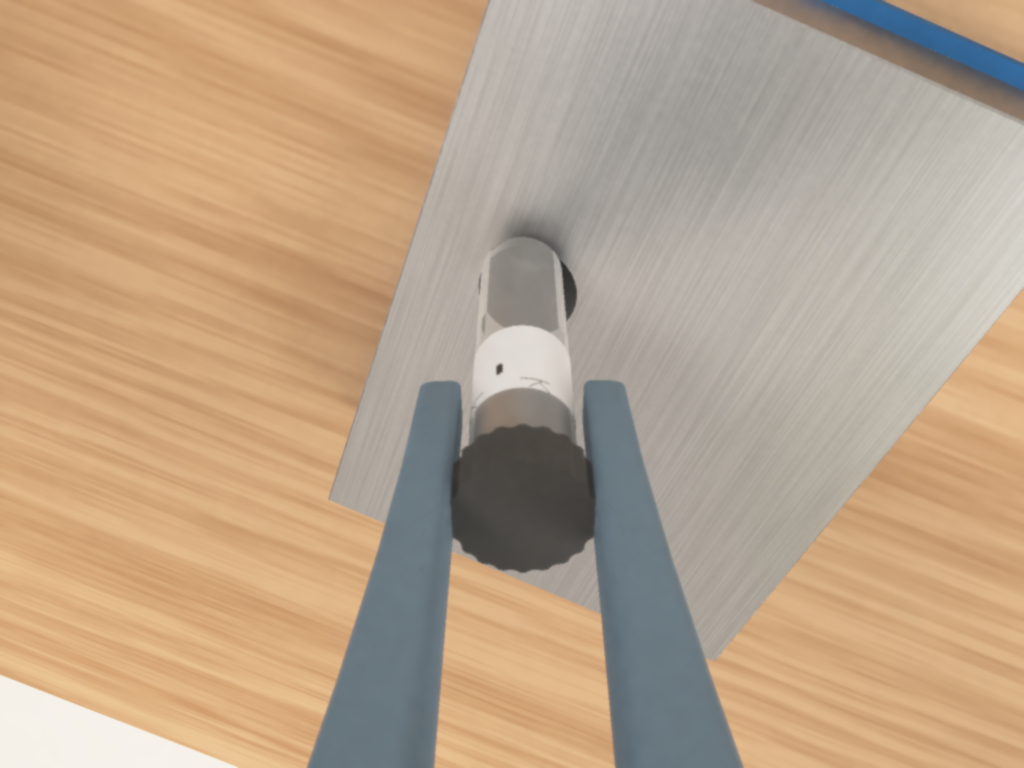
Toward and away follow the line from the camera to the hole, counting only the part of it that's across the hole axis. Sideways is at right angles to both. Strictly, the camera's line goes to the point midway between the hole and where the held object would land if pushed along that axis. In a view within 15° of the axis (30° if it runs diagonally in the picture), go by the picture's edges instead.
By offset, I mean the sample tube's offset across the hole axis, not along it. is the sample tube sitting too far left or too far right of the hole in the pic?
too far left
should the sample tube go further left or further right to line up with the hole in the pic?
further right
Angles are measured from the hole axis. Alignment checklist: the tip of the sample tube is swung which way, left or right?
left
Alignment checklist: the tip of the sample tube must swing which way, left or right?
right
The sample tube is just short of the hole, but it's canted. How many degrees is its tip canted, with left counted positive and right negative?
+11°
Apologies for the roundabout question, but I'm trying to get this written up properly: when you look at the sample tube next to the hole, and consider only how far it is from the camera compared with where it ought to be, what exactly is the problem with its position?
It's too close to the camera
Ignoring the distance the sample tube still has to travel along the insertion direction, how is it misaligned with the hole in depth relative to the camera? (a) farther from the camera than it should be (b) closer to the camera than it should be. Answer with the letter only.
b
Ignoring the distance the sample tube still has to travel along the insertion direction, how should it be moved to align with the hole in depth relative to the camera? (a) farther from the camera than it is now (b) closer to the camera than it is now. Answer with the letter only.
a
